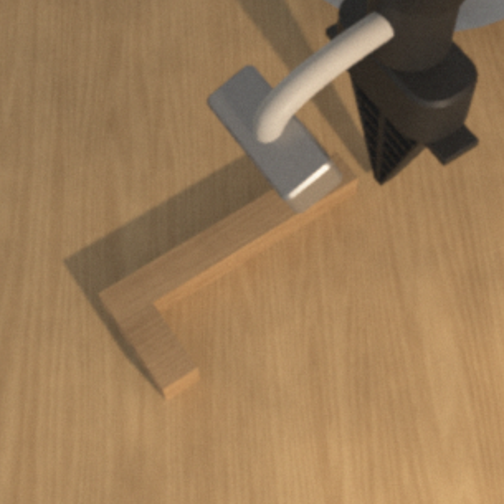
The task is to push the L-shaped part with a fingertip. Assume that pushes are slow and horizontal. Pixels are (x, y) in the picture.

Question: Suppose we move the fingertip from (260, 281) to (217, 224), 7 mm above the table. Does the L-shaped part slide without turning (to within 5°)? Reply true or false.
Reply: false
